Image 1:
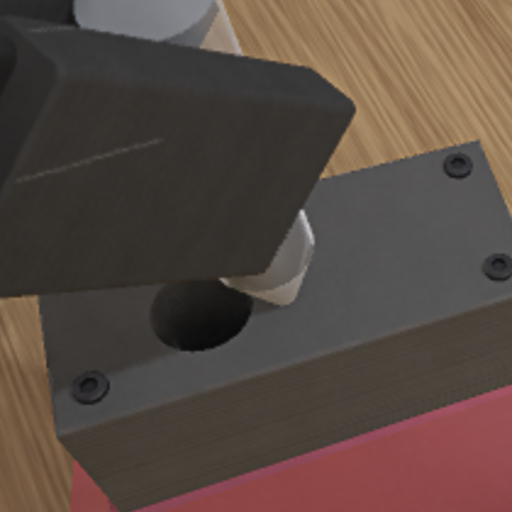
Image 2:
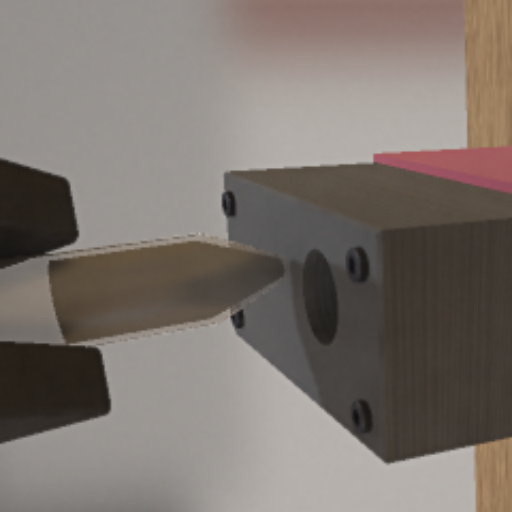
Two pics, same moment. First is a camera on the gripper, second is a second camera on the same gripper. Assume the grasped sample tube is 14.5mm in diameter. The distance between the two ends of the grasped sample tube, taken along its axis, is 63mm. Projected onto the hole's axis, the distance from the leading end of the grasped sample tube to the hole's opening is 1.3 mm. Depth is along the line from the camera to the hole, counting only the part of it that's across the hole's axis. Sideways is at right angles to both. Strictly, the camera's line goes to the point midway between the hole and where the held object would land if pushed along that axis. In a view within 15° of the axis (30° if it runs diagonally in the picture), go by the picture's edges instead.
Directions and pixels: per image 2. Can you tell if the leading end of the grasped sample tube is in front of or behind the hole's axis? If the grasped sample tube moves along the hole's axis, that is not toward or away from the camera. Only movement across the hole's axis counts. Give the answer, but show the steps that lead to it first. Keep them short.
Image 2: tip at (285, 266), hole at (319, 297)
Image 1: tip at (284, 295), hole at (202, 308)
Let g be the gap along the axis, d the offset away from image 2's camera, and s the offset downward in image 2
s ≈ -5.4 mm
In image 2 it looks 4.9 mm out along the axis: 0.94 g + 0.34 d + 0.01 s = 4.9
In image 1 it looks 11.4 mm across the axis (right is positive): 1.0 d - 0.08 s = 11.4
Solving: g = 1.3 mm, d = 11.0 mm
Answer: Behind
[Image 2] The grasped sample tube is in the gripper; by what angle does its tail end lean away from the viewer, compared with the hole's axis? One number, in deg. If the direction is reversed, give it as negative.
-3
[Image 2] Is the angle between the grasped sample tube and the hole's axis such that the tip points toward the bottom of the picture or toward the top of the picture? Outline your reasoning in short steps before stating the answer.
Tip at (285, 266)
30 mm back along its center line: (97, 296)
If it were straight, that would be at (94, 287)
The difference has a component of 9.8 px toward the bottom of the picture
At about 6.78 px/mm, that's 9.8 / 6.78 = 1.4 mm
Its tail end leans asin(1.4 / 30) = 3° that way, so its tip points toward the top of the picture
Answer: Up
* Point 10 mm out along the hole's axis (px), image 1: (186, 274)
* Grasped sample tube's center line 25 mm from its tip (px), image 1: (240, 202)
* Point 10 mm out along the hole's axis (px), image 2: (257, 305)
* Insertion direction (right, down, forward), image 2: [0.89, -0.16, 0.43]
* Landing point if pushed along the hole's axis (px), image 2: (292, 266)
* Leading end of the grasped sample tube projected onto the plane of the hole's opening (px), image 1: (285, 299)
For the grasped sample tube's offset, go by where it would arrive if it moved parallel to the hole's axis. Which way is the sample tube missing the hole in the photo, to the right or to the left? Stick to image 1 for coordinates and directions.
It's missing it to the right.
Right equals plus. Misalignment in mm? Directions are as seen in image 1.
11.7 mm
